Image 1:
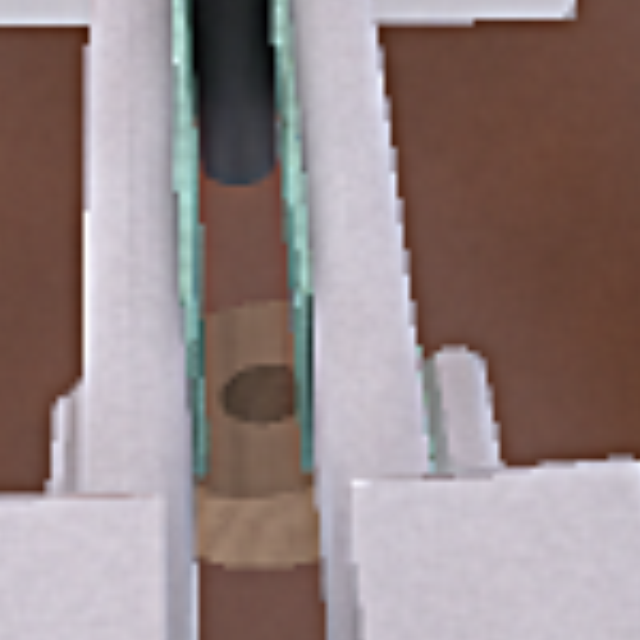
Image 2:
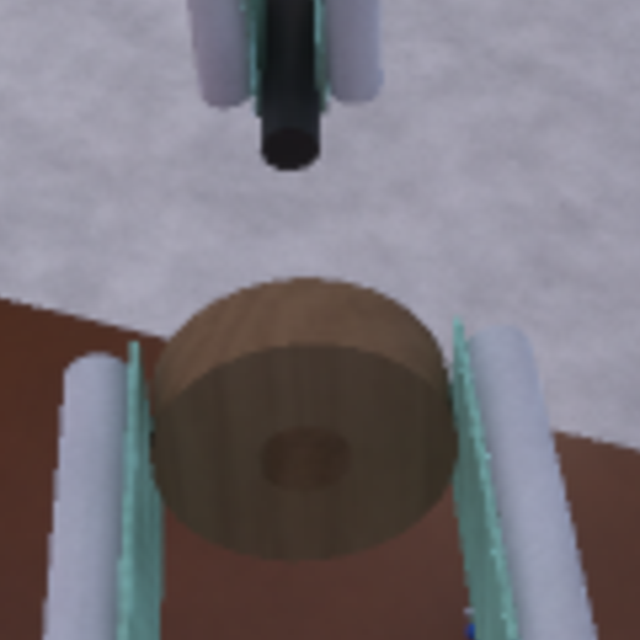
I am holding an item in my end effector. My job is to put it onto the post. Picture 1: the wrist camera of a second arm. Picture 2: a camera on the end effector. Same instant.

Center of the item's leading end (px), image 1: (265,393)
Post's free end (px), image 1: (238,159)
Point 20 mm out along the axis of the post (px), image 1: (247,314)
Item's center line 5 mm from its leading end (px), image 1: (270,430)
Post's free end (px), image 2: (289,149)
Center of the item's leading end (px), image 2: (300,391)
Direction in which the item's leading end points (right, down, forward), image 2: [0.00, -0.60, 0.80]
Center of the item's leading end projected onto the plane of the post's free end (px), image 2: (303,156)
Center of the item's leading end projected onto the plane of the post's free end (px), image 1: (254,149)

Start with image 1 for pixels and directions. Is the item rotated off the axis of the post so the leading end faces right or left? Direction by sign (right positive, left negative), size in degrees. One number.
-4

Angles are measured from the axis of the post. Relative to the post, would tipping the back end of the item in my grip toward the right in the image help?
No

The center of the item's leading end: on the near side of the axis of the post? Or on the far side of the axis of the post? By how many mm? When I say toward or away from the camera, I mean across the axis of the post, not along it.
1 mm to the far side

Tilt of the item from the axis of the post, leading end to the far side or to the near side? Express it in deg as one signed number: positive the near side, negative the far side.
-9

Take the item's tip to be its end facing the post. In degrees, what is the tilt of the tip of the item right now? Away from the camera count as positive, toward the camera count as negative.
+9°
